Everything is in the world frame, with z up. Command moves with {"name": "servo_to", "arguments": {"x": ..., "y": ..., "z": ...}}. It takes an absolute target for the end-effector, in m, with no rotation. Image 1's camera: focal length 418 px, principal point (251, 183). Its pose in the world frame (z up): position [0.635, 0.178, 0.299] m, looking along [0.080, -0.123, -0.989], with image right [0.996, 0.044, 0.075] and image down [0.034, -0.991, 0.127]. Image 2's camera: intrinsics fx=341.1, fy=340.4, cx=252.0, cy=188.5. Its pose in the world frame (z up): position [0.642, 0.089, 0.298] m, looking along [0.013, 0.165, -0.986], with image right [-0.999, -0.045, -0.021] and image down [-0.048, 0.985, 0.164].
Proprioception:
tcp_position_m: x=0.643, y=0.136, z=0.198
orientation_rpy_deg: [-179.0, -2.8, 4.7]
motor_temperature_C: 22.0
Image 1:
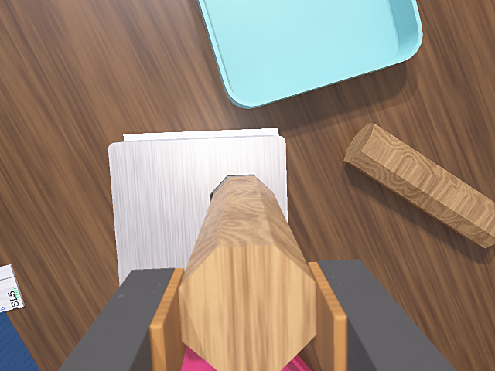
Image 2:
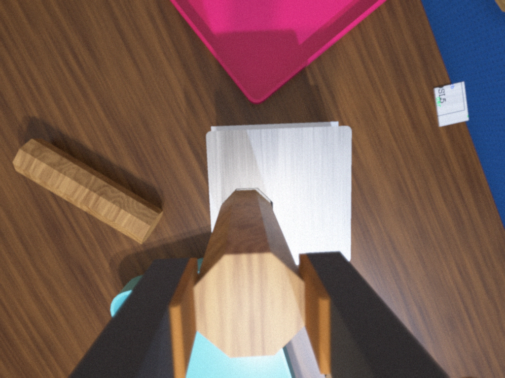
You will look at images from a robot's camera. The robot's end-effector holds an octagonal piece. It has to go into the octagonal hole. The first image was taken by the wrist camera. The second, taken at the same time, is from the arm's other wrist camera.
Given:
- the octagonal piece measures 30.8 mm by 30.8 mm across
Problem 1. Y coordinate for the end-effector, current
0.136 m
